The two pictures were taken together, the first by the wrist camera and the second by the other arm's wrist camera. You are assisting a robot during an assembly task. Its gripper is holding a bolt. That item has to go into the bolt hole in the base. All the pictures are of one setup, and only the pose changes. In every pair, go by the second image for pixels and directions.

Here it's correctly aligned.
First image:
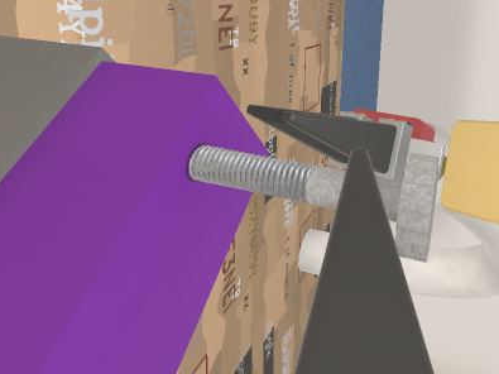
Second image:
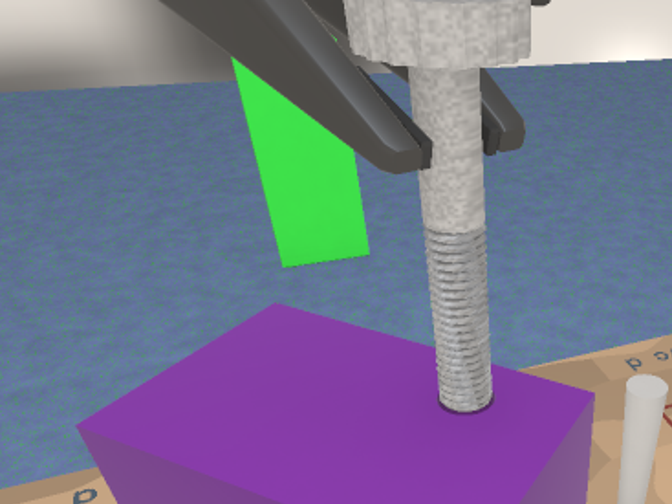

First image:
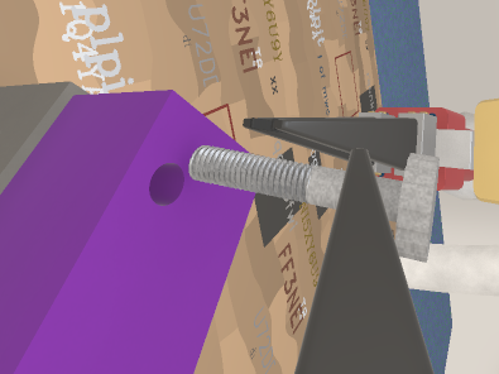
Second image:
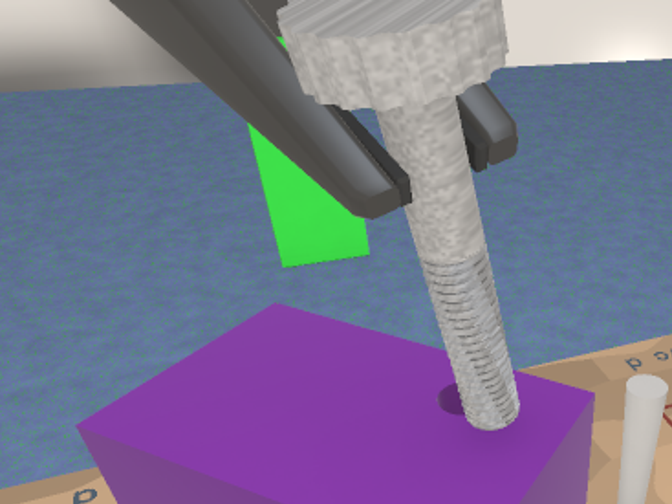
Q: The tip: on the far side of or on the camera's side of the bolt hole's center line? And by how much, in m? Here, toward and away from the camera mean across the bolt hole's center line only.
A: 0.0081 m to the camera's side
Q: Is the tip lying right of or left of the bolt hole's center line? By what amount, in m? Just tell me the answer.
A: 0.0048 m right
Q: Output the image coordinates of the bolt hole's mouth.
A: (466, 397)
